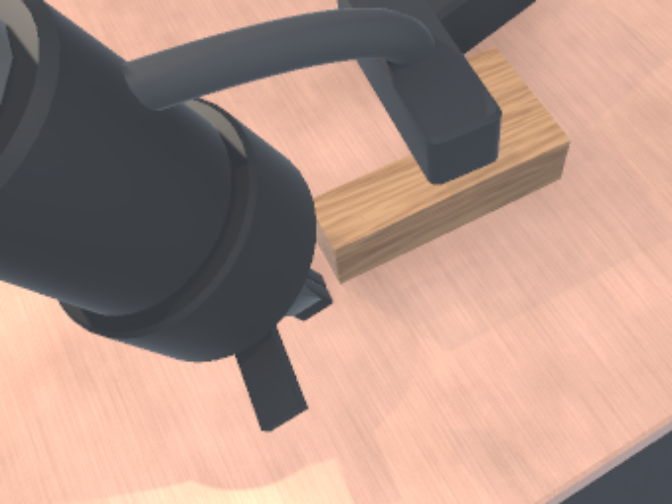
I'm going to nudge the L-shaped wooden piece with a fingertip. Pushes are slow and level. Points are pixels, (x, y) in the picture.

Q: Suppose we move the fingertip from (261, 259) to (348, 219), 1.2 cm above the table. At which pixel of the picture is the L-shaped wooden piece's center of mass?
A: (452, 167)

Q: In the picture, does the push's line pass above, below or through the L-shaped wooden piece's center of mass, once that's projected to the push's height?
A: Through it

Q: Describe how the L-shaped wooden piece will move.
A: It slides along with almost no turn.
